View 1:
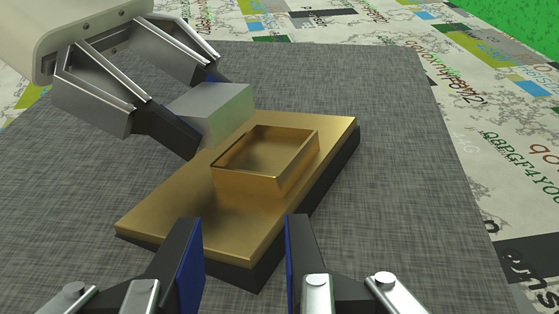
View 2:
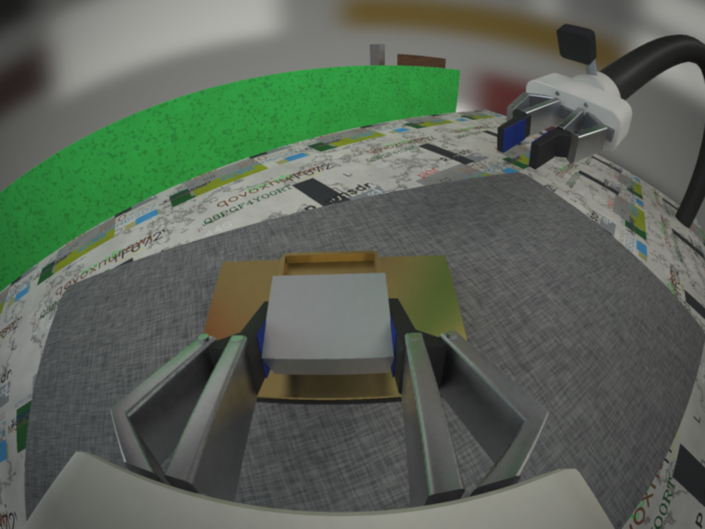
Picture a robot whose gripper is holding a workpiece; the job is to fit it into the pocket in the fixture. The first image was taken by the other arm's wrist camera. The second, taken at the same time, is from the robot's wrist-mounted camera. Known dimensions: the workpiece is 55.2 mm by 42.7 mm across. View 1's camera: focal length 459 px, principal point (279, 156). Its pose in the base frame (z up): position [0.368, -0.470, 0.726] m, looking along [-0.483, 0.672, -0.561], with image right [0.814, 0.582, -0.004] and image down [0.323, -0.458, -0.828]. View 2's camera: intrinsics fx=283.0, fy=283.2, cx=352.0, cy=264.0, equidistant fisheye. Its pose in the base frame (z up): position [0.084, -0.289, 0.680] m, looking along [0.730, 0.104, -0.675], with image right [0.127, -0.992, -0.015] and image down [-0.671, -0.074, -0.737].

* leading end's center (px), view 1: (211, 127)
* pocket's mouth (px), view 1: (265, 146)
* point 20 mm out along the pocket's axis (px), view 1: (260, 121)
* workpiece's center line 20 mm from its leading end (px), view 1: (205, 102)
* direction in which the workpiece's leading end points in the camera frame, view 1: [0.15, 0.86, 0.49]
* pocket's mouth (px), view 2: (328, 283)
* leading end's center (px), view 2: (331, 335)
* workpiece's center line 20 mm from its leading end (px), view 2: (327, 316)
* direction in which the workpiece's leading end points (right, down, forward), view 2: [0.01, 0.62, 0.78]
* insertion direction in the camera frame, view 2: [0.01, 0.62, 0.78]
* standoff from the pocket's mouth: 13 mm
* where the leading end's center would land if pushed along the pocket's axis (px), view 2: (332, 344)
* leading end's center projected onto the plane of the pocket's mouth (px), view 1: (215, 143)
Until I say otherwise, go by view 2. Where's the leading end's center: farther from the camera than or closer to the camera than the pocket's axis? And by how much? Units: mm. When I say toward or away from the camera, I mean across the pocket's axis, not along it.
closer, 41 mm
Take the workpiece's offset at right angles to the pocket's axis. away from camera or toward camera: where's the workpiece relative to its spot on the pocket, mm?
toward camera, 41 mm
